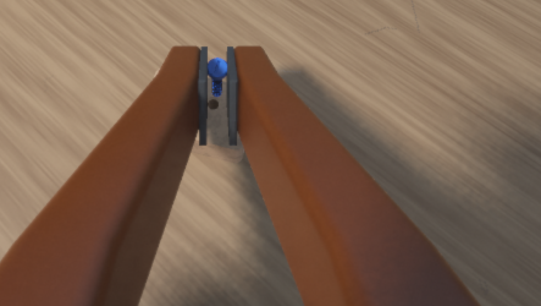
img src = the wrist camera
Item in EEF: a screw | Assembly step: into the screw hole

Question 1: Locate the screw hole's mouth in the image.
(213, 103)

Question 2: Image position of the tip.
(216, 92)

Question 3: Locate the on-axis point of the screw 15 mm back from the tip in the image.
(217, 69)

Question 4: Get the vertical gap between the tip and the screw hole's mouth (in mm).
8.0 mm

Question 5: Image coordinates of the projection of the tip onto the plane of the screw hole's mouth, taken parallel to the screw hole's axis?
(216, 103)

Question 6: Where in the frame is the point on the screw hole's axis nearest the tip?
(213, 92)

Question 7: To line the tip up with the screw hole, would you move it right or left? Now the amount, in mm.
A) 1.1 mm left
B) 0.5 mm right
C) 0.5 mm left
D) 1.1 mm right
A

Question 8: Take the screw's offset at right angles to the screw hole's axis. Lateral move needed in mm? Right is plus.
-1.1 mm

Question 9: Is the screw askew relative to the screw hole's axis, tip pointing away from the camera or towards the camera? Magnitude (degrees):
0°
